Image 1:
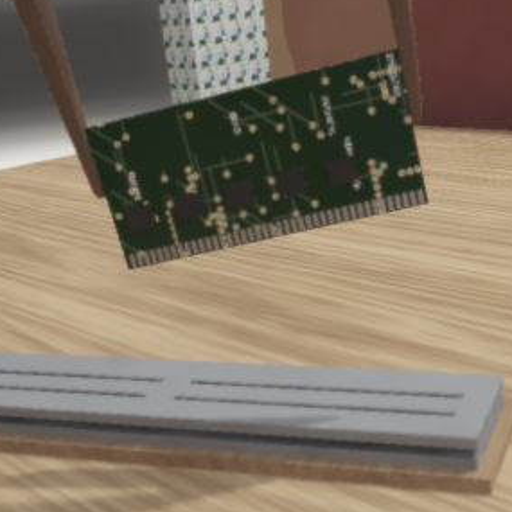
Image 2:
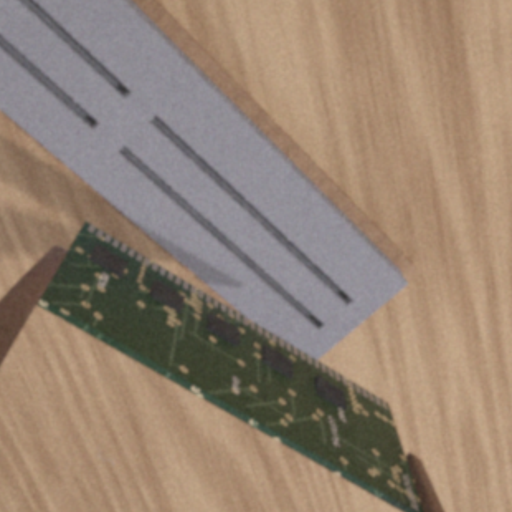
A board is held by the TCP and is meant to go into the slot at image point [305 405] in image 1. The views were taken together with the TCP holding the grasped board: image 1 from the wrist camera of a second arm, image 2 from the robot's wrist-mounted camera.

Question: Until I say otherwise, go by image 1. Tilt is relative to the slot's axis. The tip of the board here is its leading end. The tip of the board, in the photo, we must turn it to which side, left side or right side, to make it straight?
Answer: left
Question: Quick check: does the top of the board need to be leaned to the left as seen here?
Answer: No.
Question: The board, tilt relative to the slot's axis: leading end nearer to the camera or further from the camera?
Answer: nearer
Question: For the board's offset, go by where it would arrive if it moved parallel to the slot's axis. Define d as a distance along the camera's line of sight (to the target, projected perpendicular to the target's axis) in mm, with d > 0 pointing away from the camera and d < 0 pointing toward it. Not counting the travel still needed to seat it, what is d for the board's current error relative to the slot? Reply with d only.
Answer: 4.9
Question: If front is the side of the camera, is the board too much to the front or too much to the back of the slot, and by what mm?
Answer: Too much to the back, 4.9 mm.
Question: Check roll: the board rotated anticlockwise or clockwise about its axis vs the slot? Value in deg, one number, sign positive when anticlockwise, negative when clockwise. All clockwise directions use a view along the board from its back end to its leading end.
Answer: 13
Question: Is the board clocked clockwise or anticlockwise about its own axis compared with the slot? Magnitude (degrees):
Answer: anticlockwise, 13°
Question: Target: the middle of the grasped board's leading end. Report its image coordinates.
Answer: (274, 237)
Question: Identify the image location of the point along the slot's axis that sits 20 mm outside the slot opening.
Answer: (298, 338)
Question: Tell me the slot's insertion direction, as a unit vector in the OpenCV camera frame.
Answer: [0.09, 0.91, 0.40]
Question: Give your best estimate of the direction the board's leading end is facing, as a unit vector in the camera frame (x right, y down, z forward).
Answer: [0.24, 0.91, 0.34]
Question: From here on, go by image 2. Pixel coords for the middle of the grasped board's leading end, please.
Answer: (242, 318)
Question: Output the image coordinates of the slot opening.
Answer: (229, 245)
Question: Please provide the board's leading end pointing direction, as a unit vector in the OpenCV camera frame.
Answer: [-0.05, -0.30, 0.95]
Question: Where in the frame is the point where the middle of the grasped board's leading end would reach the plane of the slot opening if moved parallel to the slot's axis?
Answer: (223, 226)
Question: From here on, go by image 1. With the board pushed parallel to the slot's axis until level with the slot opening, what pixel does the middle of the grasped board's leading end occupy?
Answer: (291, 399)
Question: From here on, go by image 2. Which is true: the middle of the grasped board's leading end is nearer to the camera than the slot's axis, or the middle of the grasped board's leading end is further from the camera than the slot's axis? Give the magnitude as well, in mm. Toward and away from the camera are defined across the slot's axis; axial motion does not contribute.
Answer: nearer, 6.2 mm
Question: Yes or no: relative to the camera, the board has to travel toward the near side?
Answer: No
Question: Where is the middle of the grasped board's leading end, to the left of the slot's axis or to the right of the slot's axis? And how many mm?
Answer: left, 0.4 mm
